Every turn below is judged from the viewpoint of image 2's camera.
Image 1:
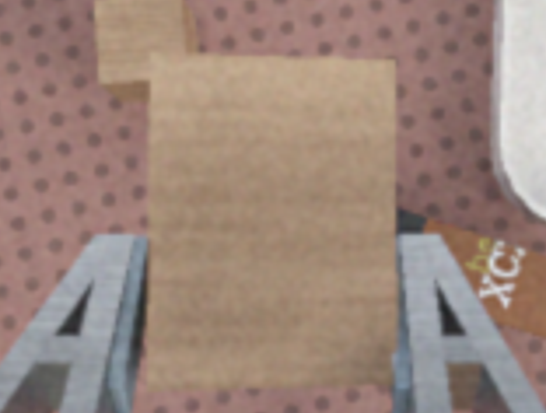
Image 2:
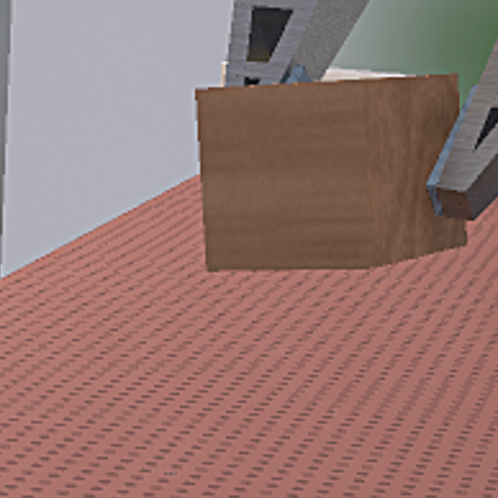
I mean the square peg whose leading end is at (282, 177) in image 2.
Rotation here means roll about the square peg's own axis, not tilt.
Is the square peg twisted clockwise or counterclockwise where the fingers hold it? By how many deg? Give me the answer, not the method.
9° counterclockwise
